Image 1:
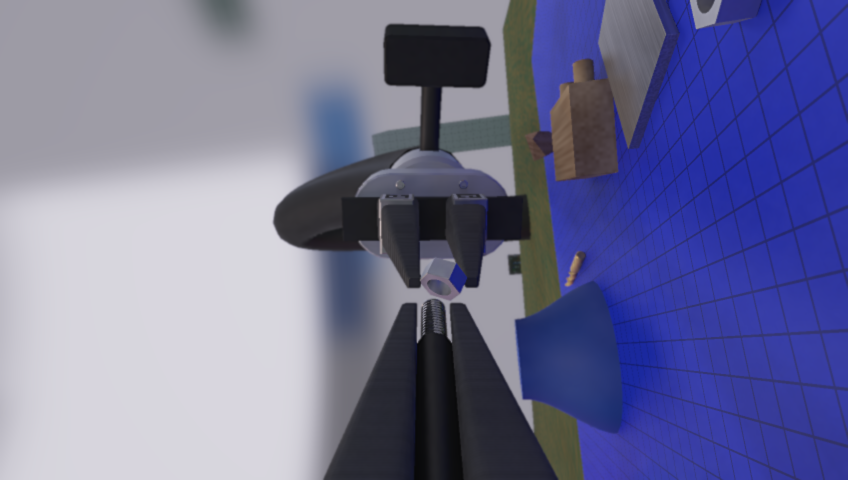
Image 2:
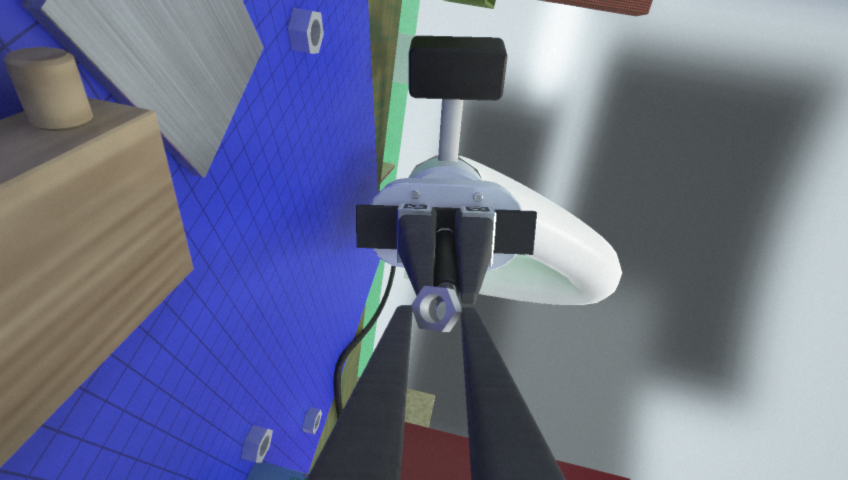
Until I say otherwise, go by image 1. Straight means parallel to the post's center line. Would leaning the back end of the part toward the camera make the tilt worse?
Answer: Yes
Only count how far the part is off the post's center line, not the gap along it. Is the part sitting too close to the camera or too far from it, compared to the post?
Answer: Too close
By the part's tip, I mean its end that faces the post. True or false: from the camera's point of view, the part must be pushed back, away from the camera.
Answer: True
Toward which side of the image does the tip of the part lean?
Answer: Left
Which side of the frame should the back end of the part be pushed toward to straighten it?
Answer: Left
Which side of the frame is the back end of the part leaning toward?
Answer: Right
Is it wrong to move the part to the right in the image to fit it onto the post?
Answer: Yes
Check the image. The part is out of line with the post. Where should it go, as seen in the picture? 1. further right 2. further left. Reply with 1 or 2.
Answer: 2
